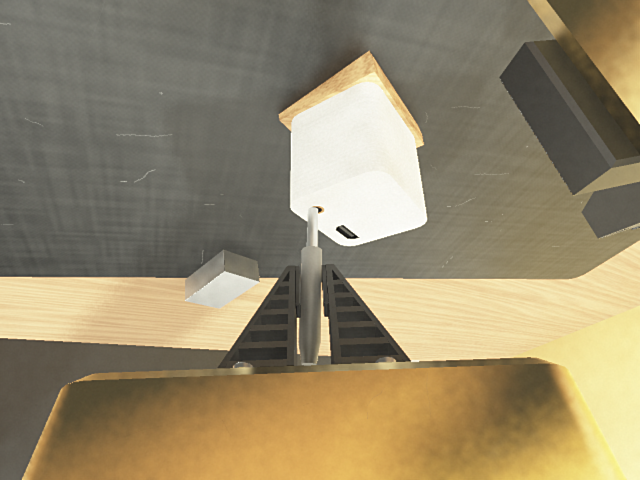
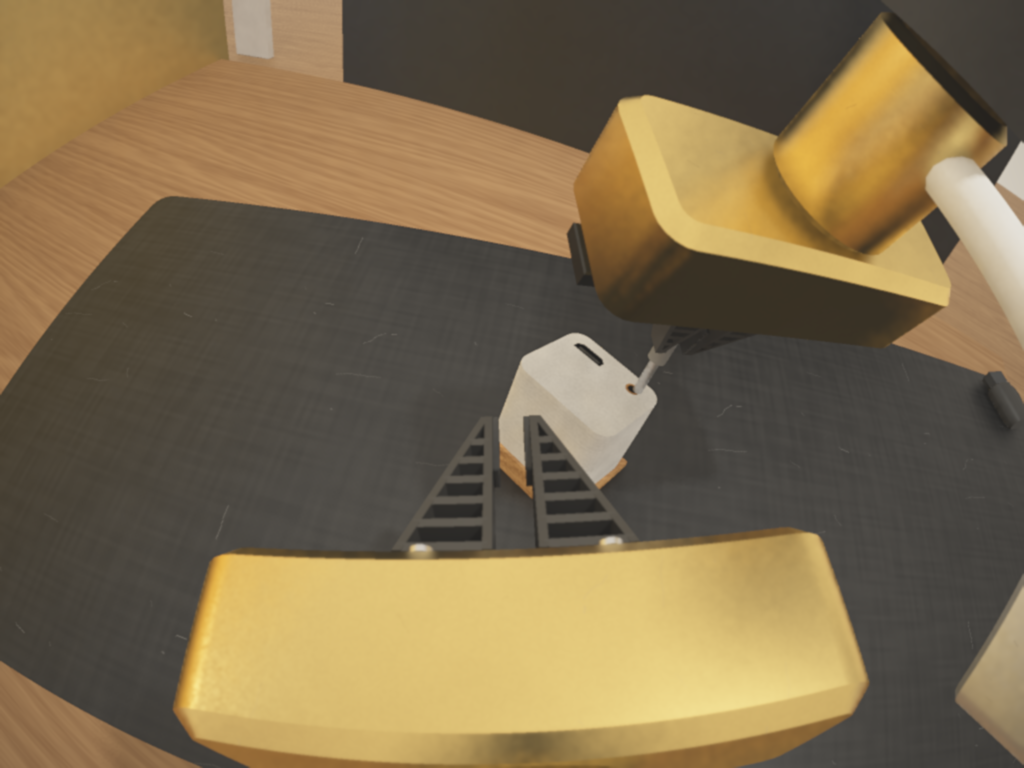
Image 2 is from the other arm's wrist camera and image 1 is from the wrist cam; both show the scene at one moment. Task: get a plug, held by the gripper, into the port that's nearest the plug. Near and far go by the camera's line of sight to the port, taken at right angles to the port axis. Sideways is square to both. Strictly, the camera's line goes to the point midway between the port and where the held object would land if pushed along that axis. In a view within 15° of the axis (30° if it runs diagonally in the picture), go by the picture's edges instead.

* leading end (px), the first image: (313, 208)
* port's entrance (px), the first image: (316, 210)
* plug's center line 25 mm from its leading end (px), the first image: (311, 267)
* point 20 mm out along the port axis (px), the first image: (317, 256)
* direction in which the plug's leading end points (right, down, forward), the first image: [0.03, -0.89, 0.45]
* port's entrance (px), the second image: (632, 389)
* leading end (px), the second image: (636, 391)
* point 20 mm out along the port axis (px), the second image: (652, 352)
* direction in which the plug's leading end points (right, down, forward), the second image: [-0.29, 0.69, 0.66]
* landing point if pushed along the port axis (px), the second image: (636, 391)
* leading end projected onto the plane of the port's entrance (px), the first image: (313, 208)

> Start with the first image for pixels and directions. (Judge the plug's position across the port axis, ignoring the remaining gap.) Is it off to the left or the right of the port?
left

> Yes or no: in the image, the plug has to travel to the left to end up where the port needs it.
No
